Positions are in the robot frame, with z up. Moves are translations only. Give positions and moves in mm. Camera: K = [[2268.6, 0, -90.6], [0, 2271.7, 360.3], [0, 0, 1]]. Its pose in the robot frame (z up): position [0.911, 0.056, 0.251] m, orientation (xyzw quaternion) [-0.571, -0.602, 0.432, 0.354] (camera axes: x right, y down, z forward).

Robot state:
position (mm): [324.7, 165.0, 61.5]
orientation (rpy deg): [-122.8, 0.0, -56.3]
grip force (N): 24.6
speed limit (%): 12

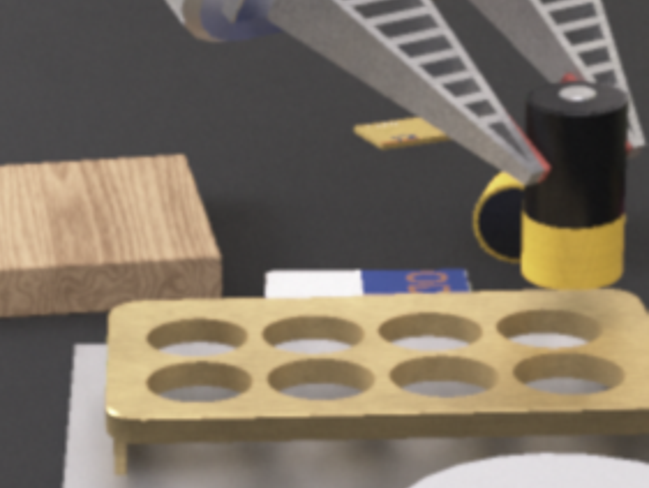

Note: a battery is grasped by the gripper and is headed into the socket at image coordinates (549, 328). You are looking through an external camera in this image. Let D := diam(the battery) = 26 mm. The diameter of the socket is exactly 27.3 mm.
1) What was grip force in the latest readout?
24.6 N
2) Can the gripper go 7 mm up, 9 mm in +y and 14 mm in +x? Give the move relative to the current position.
[14.0, 9.0, 7.0]
